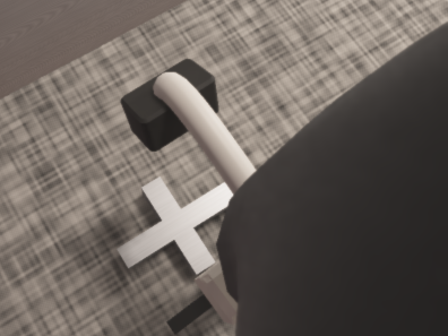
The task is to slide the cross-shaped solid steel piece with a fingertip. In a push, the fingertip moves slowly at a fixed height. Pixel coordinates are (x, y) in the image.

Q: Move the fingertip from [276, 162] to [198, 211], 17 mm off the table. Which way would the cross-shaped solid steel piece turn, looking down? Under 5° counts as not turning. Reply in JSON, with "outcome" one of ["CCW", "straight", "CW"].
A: {"outcome": "straight"}
